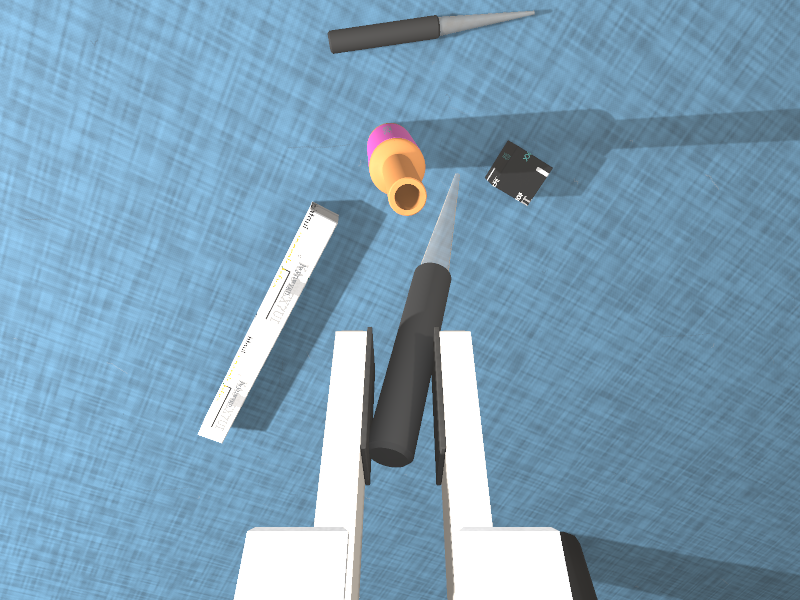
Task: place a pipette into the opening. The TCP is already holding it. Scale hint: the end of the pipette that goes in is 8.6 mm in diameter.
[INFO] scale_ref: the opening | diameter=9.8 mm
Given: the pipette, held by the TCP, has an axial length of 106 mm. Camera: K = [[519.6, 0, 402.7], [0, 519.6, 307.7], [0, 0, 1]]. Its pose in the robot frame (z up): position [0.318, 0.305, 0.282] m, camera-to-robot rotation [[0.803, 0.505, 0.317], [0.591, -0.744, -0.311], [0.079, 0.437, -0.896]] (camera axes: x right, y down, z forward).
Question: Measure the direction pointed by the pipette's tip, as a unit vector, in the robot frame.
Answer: [0.00, 0.46, -0.89]

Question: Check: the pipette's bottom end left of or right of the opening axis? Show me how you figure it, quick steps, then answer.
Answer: Tip at (457, 175), opening at (407, 197)
Gap along the axis ≈ 10.0 mm
Pushed straight in, it lands at (452, 169)
Its miss has a component of 44.4 px right
Scale that way ≈ 2.71 px/mm
Offset = 44.4 / 2.71 = 16.4 mm
Answer: Right

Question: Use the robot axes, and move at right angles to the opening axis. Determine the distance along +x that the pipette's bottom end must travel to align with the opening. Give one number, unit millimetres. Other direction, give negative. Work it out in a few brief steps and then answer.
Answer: Move right ≈ -16.3 mm, along [0.81, 0.59, 0.00]
Move down in the image ≈ 9.8 mm, along [0.59, -0.81, 0.00]
x: -16.3 × 0.81 + 9.8 × 0.59 = -7.4 mm
Answer: -7.4

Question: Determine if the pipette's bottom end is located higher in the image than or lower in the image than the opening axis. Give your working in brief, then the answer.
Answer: Tip at (457, 175), opening at (407, 197)
Gap along the axis ≈ 10.0 mm
Pushed straight in, it lands at (452, 169)
Its miss has a component of 26.8 px up in the image
Scale that way ≈ 2.74 px/mm
Offset = 26.8 / 2.74 = 9.8 mm
Answer: Higher

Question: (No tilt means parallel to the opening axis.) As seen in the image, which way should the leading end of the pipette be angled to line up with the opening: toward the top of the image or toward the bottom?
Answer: bottom

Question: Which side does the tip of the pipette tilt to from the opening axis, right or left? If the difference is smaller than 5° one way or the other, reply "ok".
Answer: Right

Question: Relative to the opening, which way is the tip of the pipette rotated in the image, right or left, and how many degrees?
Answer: Right, 16 degrees

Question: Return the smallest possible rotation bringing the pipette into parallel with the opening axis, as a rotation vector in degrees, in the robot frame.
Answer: [-28, 0, 0]

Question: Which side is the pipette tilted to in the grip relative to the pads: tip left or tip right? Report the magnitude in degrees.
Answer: Right, 12°

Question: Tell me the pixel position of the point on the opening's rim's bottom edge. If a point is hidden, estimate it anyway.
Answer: (407, 210)

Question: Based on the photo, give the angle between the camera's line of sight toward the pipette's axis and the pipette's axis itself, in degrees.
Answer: 34°
